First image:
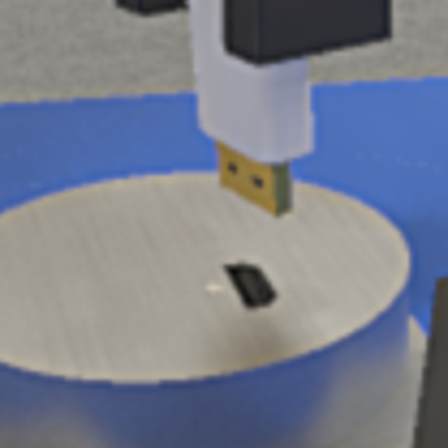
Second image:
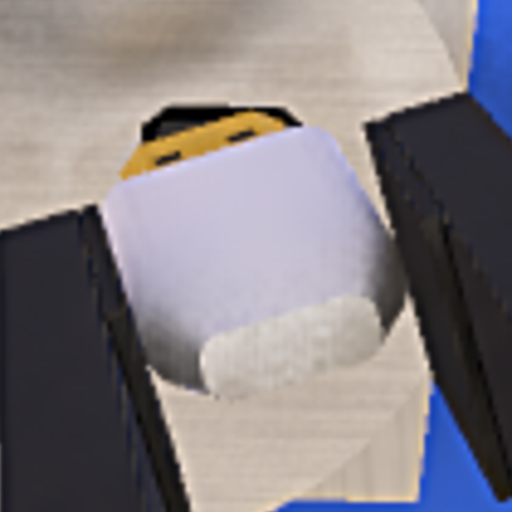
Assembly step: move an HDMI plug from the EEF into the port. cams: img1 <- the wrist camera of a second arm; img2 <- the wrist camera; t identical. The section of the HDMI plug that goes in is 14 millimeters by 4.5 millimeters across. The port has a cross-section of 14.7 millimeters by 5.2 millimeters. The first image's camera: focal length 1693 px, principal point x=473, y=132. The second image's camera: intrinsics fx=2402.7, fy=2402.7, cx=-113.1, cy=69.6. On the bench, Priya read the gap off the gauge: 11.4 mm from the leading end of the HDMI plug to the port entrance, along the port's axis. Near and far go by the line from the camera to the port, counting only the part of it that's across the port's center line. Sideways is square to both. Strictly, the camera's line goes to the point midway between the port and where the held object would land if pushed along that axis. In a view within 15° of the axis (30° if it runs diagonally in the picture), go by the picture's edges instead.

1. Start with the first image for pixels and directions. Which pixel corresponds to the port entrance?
x=251, y=284
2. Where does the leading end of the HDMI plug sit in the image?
x=260, y=197
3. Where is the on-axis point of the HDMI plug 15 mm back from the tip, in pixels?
x=252, y=99
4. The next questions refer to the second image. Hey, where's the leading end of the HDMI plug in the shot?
x=201, y=150
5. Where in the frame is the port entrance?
x=224, y=133
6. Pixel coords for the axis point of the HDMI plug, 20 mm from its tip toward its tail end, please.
x=250, y=257
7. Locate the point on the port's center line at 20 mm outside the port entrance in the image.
x=264, y=222
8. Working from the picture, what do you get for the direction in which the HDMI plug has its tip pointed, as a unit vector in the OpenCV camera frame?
[-0.06, -0.37, 0.93]
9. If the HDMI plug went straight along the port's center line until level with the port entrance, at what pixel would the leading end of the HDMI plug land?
x=181, y=103
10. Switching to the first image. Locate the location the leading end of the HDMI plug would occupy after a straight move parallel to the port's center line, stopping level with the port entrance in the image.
x=263, y=269
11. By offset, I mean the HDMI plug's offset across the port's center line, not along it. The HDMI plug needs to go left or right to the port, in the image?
Left
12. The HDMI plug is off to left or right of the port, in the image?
Right
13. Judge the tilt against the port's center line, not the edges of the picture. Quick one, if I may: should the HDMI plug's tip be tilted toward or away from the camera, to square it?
Toward
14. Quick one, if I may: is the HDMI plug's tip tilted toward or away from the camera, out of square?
Away
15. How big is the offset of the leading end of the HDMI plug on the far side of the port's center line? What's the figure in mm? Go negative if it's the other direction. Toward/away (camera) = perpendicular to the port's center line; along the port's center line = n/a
+4.5
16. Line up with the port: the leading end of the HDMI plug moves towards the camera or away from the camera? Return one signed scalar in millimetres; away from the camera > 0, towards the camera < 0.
-4.5
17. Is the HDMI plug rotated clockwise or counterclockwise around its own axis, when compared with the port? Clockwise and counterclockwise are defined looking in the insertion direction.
Counterclockwise
